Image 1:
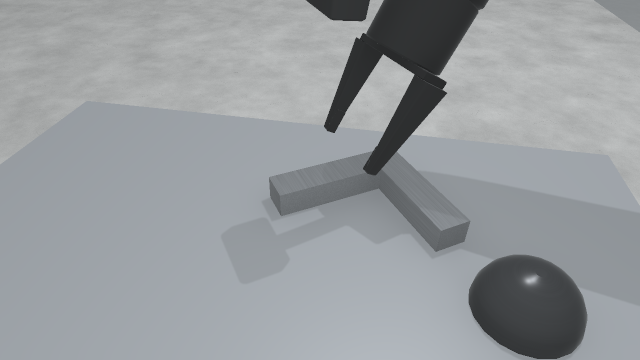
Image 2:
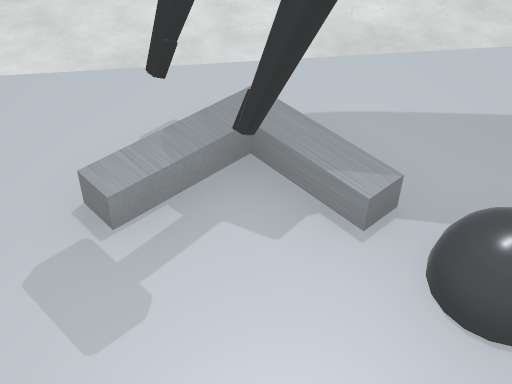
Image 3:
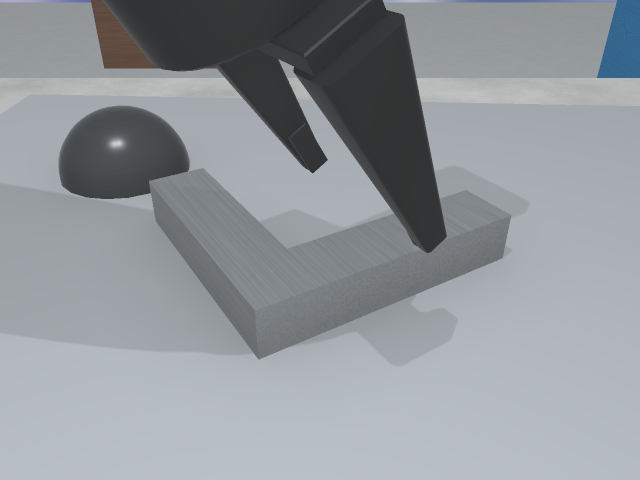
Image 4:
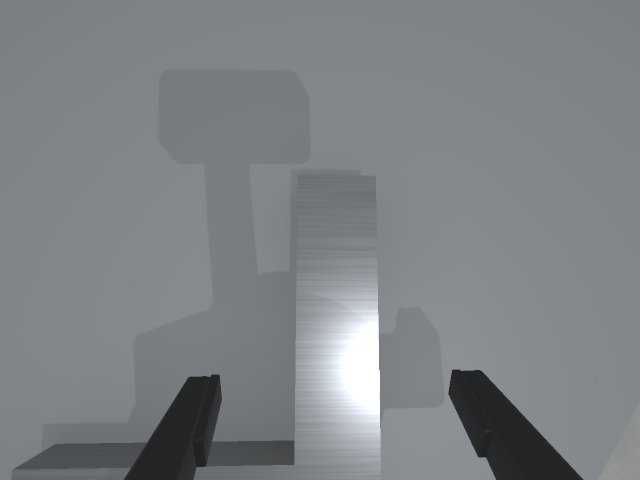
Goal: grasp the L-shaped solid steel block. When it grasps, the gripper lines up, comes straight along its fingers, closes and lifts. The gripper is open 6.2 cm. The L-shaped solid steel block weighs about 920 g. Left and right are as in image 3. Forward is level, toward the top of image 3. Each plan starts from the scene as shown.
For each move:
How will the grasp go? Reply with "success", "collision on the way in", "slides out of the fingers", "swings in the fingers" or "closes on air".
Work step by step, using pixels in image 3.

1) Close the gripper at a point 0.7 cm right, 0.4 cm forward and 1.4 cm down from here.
Open fingertips: [336, 192] and [435, 262]
Their height above the table: 2.7 cm
Way in: clear.
Between the pads: nothing. They close 0.4 cm short of it.
Answer: closes on air

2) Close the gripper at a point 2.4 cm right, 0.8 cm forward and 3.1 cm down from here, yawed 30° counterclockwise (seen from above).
Open fingertips: [350, 237] and [495, 277]
Their height above the table: 1.0 cm
Way in: clear.
The fingers overlap it by 1.6 cm from their tips.
Width at the pads: 4.1 cm
Once gripped, the pads press on it about 30° from head-on.
Weight: about 920 g
Center of mass: [305, 250]
That's more twist than the pads can resist.
Answer: swings in the fingers
